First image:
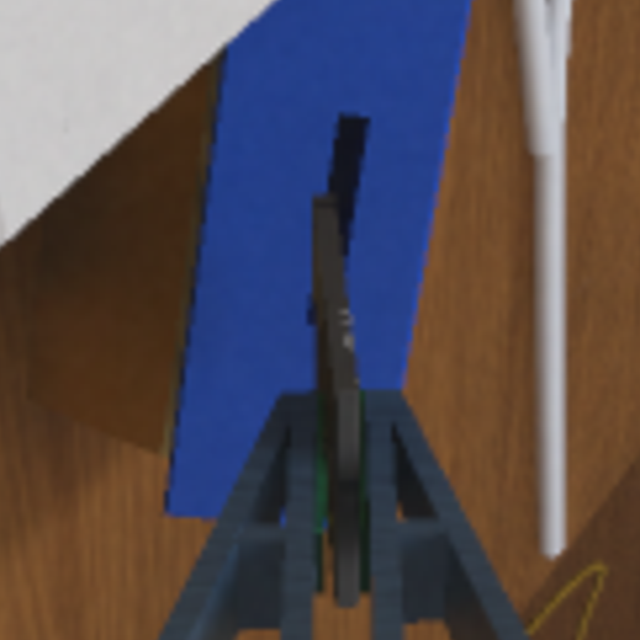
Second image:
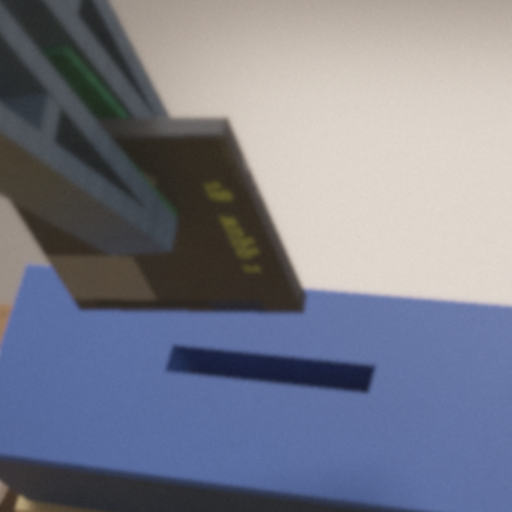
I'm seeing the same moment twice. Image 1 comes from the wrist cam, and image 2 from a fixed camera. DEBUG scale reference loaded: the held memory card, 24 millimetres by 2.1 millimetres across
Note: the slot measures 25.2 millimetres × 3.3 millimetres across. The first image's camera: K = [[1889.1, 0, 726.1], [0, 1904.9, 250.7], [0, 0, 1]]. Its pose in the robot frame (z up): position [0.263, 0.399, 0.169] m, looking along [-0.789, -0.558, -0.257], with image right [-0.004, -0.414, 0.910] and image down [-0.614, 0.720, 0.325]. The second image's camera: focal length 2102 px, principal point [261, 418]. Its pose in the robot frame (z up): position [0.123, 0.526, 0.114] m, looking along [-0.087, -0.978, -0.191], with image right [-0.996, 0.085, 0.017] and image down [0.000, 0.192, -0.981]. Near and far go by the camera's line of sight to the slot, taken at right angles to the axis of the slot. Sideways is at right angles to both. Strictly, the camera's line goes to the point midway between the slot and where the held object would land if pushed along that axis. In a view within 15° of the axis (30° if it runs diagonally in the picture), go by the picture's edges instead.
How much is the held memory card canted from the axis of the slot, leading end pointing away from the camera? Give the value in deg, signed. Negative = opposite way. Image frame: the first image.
-8
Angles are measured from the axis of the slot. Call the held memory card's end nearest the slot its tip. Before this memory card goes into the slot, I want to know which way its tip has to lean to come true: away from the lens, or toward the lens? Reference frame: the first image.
Away from the lens
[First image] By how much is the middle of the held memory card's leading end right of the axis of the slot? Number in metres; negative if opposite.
-0.0013
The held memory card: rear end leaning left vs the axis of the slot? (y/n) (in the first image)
No
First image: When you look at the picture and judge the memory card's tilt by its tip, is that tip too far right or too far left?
The tip is too far left.
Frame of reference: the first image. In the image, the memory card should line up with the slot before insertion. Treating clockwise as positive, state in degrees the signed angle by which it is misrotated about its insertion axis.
-9°
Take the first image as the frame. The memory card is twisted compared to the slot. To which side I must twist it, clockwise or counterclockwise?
Clockwise
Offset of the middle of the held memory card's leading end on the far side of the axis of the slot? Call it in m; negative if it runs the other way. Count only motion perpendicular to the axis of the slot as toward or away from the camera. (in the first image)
-0.0002
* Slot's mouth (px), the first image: [337, 223]
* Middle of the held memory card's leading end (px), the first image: [323, 297]
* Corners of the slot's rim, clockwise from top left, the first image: [338, 112], [370, 117], [335, 328], [305, 324]
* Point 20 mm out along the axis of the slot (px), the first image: [337, 302]
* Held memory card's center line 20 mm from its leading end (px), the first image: [337, 419]
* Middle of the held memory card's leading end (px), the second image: [192, 304]
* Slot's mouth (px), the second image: [268, 368]
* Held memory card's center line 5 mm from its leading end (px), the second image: [179, 279]
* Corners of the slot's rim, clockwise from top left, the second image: [172, 344], [376, 365], [368, 393], [164, 371]
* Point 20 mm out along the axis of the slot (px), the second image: [192, 289]
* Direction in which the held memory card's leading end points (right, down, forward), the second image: [0.24, 0.44, 0.86]
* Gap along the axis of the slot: 0.0193 m
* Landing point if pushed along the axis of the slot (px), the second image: [265, 379]
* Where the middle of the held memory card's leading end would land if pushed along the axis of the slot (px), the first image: [324, 221]
